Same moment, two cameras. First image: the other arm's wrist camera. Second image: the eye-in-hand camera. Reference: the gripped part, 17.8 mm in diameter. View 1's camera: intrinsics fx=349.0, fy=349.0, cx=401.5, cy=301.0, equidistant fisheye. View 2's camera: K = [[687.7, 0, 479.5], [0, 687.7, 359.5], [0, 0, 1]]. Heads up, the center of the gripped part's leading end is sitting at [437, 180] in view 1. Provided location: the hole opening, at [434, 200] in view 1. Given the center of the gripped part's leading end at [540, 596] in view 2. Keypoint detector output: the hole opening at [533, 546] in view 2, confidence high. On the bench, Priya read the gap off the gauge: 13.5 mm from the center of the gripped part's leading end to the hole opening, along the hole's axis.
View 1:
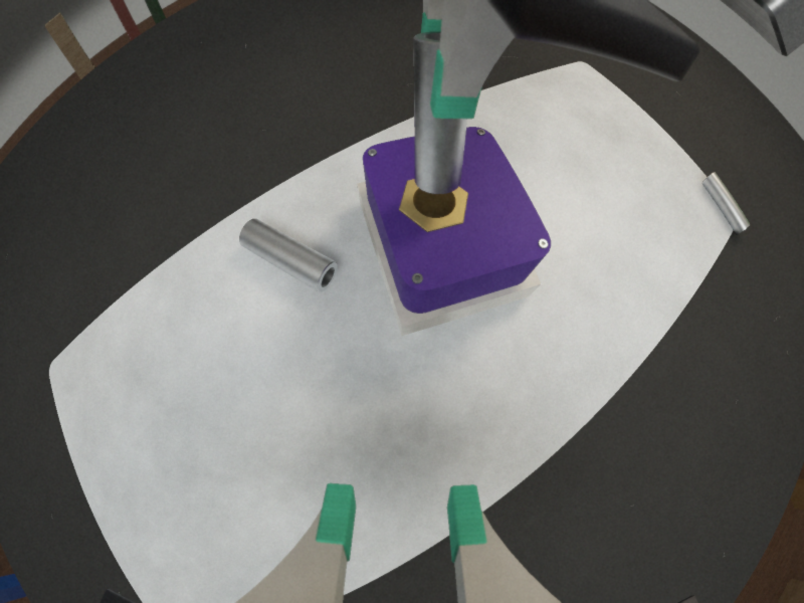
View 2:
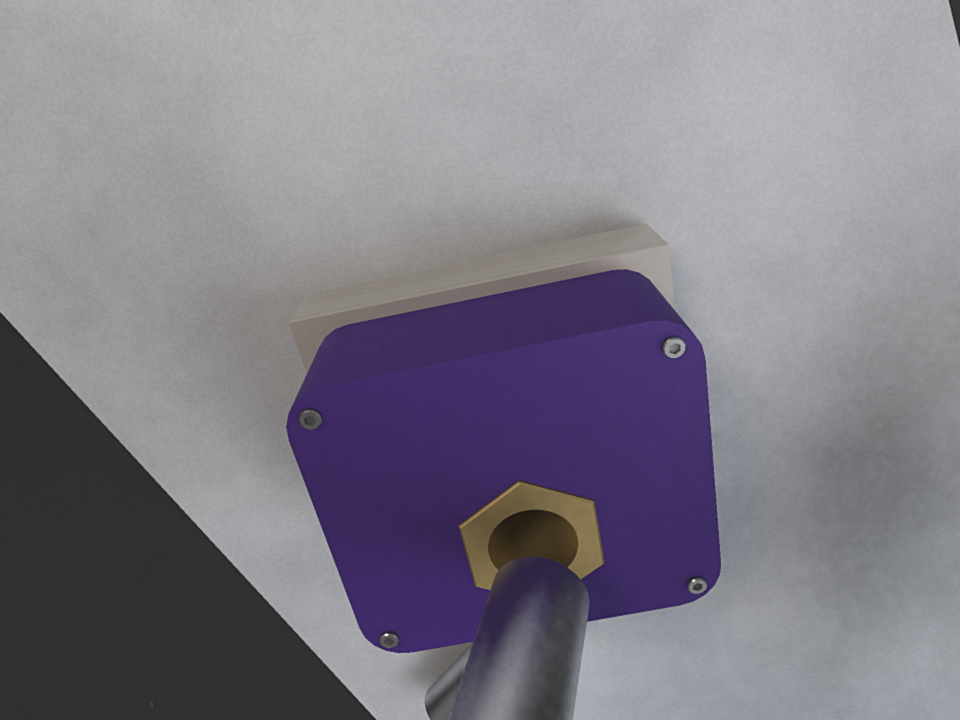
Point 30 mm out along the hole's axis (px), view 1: [442, 151]
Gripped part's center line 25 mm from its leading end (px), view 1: [440, 122]
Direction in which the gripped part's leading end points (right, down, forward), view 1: [0.03, 0.56, 0.83]
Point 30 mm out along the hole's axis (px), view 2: [551, 671]
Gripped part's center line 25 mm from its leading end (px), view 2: [512, 715]
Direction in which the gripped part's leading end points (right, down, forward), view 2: [0.24, -0.41, 0.88]
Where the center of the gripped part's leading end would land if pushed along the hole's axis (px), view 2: [532, 546]
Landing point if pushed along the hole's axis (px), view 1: [434, 199]
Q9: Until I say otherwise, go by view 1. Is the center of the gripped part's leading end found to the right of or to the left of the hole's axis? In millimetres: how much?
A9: 0 mm
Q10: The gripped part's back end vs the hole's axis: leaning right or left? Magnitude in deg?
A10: Left, 5°
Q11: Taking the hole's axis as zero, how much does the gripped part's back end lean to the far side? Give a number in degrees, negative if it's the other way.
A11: 15
